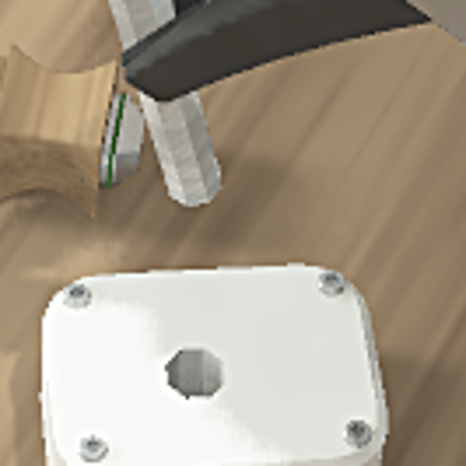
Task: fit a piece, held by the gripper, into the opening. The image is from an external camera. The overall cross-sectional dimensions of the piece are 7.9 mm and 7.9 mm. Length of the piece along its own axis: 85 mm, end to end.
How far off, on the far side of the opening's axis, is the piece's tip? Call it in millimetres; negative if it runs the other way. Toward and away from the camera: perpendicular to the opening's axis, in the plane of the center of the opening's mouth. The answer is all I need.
20.9
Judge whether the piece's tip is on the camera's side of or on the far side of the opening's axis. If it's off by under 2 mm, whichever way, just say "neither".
far side
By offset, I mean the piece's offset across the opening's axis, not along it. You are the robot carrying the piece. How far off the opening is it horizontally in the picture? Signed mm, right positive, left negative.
-3.2 mm
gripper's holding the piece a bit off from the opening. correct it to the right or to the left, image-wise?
to the right
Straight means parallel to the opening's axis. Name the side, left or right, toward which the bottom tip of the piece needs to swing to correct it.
left
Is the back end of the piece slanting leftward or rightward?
It slants leftward.
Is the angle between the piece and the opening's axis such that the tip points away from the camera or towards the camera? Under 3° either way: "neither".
away
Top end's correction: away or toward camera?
away
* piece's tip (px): (195, 182)
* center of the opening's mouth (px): (195, 373)
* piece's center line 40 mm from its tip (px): (150, 32)
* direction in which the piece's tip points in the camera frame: [0.15, 0.46, 0.87]
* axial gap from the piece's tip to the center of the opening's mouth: 20.0 mm
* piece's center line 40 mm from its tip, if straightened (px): (214, 3)
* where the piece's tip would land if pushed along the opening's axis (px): (186, 261)
